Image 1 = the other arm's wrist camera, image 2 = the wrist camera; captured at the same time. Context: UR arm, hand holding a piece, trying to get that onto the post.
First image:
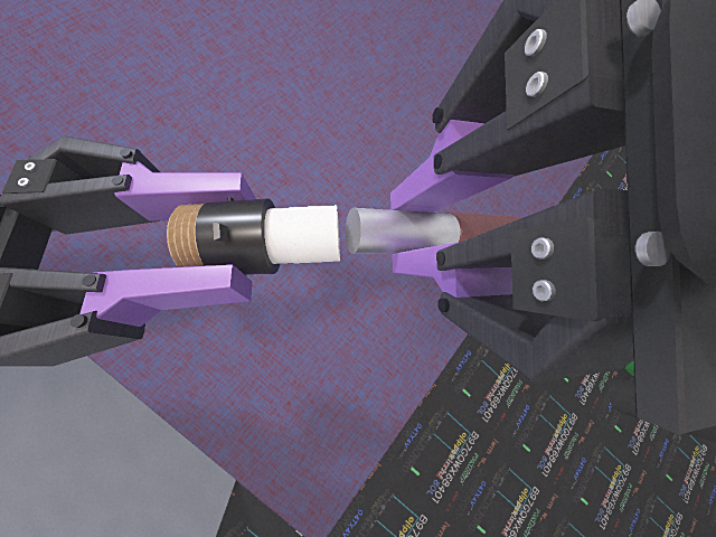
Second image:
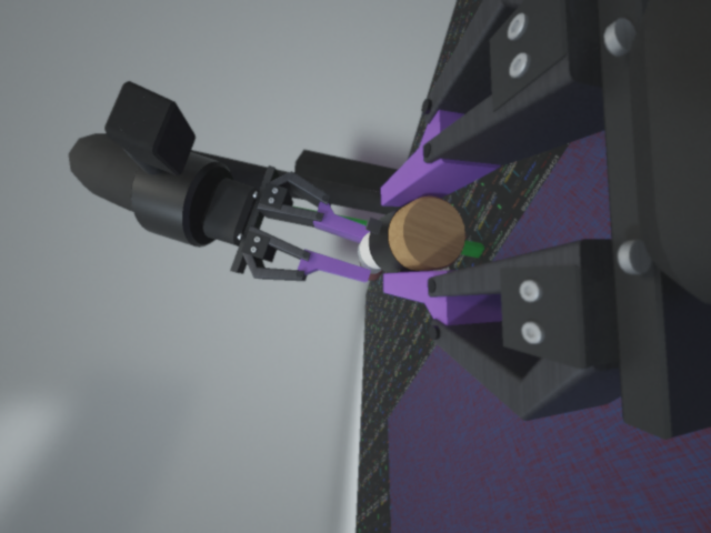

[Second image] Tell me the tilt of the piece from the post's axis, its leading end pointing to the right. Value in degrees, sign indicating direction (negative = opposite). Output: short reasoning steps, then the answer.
Leading end at (378,249)
50 mm back along its center line: (413,239)
If it were straight, that would be at (381,230)
The difference has a component of 32.1 px to the right
At about 2.04 px/mm, that's 32.1 / 2.04 = 15.7 mm
Its rear end leans asin(15.7 / 50) = 18° that way, so its leading end points to the left
Final answer: -18
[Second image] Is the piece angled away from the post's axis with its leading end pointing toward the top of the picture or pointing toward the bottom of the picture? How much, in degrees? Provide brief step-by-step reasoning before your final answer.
Leading end at (378,249)
50 mm back along its center line: (413,239)
If it were straight, that would be at (381,230)
The difference has a component of 7.3 px toward the bottom of the picture
At about 1.98 px/mm, that's 7.3 / 1.98 = 3.7 mm
Its rear end leans asin(3.7 / 50) = 4° that way, so its leading end points toward the top of the picture
Final answer: Up, 4°
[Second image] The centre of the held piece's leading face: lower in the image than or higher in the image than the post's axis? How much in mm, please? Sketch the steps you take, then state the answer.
Leading end at (378,249), post at (373,251)
Gap along the axis ≈ 5.9 mm
Pushed straight on, it lands at (378,251)
Its miss has a component of 0.1 px toward the bottom of the picture
Scale that way ≈ 1.42 px/mm
Offset = 0.1 / 1.42 = 0.1 mm
Final answer: Lower, 0.1 mm
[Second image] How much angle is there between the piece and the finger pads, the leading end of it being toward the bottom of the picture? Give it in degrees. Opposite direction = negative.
0
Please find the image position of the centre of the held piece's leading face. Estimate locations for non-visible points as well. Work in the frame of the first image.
(338,233)
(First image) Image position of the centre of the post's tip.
(352,230)
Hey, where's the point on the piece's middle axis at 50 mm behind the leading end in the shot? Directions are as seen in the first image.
(230,238)
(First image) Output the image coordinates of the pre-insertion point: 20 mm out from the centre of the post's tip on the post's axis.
(310,229)
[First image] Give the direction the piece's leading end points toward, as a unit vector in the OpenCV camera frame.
[1.00, -0.05, 0.04]
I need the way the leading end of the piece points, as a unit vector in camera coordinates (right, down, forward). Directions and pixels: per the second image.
[-0.27, 0.04, 0.96]
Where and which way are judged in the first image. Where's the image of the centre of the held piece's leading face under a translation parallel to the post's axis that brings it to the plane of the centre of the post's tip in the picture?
(350,233)
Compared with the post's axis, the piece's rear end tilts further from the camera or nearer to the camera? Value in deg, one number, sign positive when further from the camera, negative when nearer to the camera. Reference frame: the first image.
18
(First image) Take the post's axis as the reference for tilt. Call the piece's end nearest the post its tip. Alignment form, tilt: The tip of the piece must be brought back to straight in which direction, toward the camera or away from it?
The tip must be brought back 18° away from the camera.
